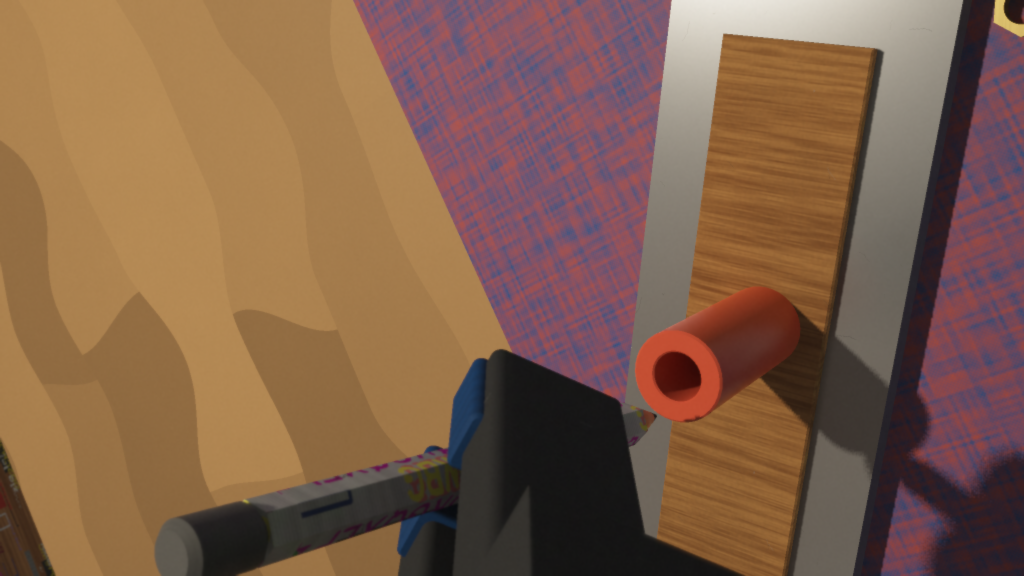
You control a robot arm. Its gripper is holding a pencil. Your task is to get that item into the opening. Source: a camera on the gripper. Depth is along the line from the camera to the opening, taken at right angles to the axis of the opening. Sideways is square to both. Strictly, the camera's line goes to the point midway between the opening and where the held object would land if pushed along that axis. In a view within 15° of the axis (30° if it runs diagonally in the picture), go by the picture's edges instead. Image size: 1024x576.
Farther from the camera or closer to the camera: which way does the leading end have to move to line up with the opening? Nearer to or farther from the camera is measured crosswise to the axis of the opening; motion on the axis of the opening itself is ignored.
Closer
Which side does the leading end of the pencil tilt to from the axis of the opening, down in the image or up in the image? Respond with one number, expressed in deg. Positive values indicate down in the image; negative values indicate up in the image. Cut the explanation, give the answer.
8
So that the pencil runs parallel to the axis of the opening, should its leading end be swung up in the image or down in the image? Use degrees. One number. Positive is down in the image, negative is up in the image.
-8
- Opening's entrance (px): (676, 377)
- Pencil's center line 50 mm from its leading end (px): (483, 466)
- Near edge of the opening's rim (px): (695, 364)
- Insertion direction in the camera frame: [0.55, -0.19, 0.81]
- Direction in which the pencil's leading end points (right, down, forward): [0.59, -0.04, 0.81]
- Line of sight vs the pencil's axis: 29°
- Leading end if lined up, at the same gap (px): (661, 386)
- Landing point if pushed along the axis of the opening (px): (670, 405)
